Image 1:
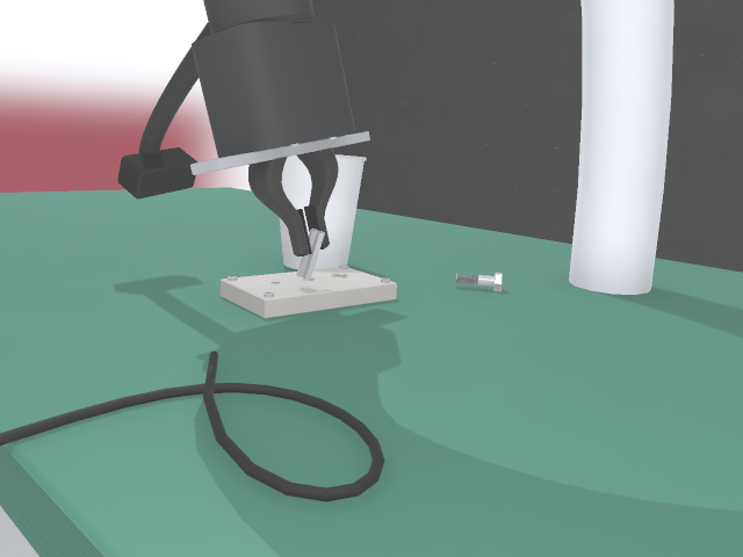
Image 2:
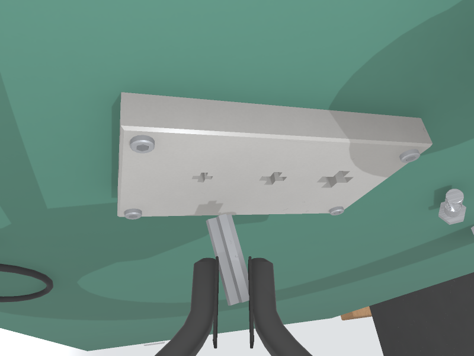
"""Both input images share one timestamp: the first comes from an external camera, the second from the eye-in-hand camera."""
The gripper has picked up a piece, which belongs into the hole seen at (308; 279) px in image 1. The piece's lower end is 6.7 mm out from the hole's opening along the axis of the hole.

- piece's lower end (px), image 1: (303,276)
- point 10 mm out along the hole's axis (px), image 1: (309,264)
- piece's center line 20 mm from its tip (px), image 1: (313,246)
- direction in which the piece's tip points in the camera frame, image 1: [-0.32, 0.92, 0.22]
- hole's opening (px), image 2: (272,178)
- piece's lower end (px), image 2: (218,217)
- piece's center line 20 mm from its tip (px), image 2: (233,272)
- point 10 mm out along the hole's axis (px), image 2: (278,205)
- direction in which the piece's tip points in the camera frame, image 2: [-0.27, -0.93, 0.23]
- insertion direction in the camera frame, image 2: [-0.13, -0.88, 0.45]
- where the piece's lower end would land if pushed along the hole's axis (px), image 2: (216,200)
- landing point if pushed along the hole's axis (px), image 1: (303,287)

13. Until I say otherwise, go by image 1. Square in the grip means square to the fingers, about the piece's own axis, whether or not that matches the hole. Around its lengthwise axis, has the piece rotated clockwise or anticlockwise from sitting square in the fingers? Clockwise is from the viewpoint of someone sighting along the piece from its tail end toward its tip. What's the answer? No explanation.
clockwise

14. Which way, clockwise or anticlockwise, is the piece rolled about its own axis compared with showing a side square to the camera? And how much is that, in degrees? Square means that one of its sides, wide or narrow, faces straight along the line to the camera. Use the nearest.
Can't tell exactly from this view: somewhere between 11° anticlockwise and 48° anticlockwise. A closer look or another angle would help.

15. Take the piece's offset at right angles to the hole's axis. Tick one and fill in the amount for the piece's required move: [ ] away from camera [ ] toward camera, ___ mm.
Away from camera, 23.5 mm

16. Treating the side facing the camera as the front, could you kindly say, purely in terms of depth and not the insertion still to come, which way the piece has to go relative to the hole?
Toward the back

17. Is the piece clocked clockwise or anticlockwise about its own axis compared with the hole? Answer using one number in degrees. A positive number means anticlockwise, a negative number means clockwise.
-1

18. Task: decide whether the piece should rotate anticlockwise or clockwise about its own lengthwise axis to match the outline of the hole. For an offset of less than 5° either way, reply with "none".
none

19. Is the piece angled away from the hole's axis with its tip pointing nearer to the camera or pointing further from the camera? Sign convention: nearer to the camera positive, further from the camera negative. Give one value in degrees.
-2

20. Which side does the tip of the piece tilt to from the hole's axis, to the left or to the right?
left
